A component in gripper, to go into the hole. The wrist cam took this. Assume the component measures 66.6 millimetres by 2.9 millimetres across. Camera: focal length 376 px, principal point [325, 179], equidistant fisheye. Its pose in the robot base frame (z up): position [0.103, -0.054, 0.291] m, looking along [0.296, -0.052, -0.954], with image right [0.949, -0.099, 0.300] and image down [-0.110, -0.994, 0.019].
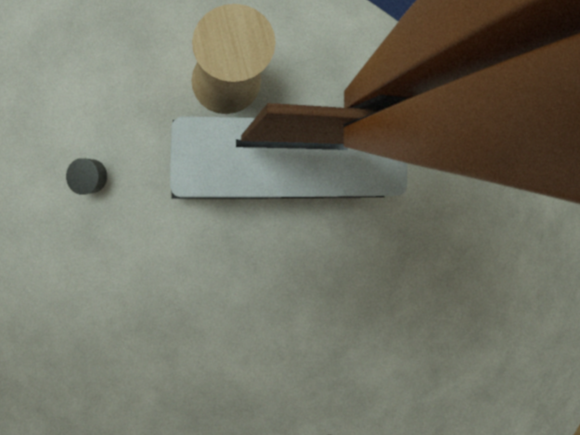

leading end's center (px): [303, 139]
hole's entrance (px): [293, 144]
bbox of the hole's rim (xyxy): [235, 139, 348, 150]
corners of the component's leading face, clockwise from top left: [240, 135], [362, 139], [362, 144], [240, 141]
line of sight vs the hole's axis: 13°
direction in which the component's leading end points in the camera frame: [-0.30, -0.02, 0.95]
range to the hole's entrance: 22.2 cm
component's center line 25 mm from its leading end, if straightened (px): [316, 135]
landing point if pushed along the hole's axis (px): [293, 143]

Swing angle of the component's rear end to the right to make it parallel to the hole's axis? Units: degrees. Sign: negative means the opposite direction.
0

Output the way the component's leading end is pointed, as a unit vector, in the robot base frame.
[0.00, 0.00, -1.00]

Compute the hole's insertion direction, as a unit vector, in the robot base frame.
[0.00, 0.00, -1.00]

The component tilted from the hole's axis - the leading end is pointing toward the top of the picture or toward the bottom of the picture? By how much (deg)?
0°

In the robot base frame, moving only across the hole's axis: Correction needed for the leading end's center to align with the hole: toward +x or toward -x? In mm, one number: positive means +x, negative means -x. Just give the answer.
0

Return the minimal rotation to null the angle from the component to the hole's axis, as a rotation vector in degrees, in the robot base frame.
[0, 0, 0]

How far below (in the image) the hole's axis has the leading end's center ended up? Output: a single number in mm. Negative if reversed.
-1

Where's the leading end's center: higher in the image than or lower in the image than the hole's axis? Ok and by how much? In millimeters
1 mm higher
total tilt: 0°
